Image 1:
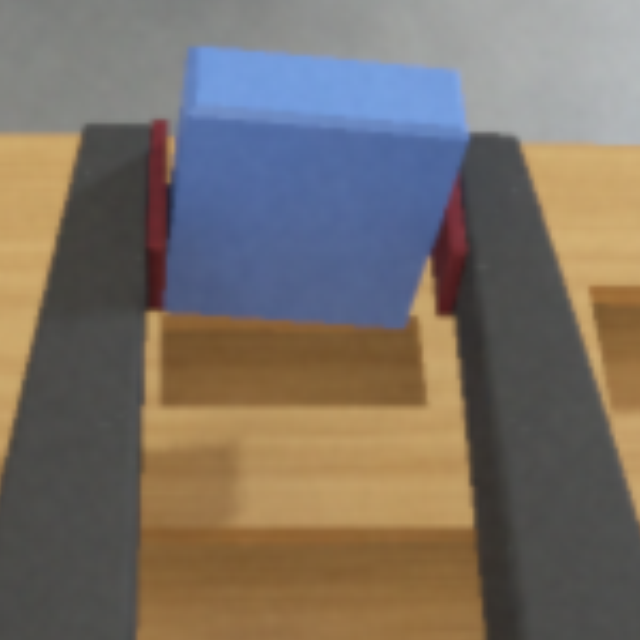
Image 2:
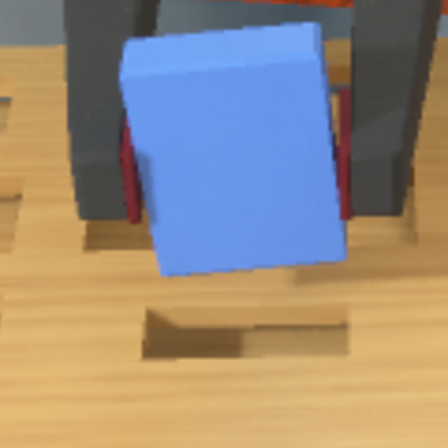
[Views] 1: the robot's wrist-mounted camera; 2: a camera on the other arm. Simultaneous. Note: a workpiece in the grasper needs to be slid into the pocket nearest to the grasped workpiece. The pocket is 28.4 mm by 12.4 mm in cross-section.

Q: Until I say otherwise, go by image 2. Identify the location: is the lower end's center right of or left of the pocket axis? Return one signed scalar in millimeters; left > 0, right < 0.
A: -2
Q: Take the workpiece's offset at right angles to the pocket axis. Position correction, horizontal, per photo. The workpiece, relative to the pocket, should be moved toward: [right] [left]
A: Left
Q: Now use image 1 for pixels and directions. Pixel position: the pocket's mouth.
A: (292, 359)
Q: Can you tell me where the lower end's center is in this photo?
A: (281, 290)
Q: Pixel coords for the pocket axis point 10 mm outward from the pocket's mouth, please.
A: (299, 302)
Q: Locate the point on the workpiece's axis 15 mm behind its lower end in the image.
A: (303, 193)
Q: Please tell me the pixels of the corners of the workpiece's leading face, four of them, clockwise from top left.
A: (168, 255), (390, 271), (394, 326), (166, 310)
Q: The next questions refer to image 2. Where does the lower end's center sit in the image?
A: (255, 254)
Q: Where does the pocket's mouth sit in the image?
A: (246, 331)
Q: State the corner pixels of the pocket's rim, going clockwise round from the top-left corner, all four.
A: (145, 307), (349, 303), (350, 355), (140, 360)
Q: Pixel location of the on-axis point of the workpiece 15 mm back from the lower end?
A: (238, 151)
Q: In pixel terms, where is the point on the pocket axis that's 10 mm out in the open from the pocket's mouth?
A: (241, 267)
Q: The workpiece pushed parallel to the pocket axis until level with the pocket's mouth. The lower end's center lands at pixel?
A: (260, 331)
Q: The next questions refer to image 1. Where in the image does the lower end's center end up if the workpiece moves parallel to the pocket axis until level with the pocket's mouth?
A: (274, 359)
